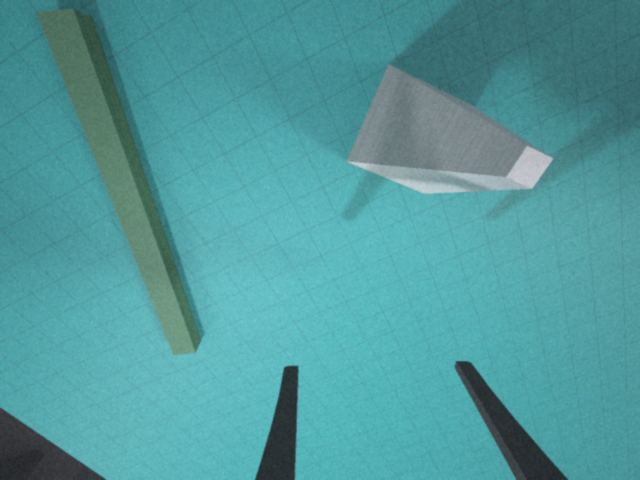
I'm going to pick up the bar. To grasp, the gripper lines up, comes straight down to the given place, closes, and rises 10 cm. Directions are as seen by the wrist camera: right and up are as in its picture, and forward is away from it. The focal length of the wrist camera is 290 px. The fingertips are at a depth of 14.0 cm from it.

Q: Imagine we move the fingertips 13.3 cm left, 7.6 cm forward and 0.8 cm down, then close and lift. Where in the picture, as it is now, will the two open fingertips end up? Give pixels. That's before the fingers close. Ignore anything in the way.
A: (127, 333) and (230, 331)

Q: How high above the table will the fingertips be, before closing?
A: 0.3 cm

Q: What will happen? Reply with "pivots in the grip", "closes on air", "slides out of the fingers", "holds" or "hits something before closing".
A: holds

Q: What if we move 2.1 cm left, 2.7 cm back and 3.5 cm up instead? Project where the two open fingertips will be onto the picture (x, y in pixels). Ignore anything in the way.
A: (239, 309) and (433, 305)

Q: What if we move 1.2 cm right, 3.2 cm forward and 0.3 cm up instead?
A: (323, 338) and (450, 335)

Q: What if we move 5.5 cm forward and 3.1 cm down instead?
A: (304, 377) and (416, 374)

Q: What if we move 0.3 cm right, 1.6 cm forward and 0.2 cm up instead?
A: (307, 350) and (447, 347)

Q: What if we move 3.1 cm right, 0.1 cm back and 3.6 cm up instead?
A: (364, 292) and (520, 289)

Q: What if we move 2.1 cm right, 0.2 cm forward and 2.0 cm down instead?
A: (342, 408) and (495, 403)

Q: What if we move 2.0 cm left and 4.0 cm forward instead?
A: (270, 339) and (392, 336)
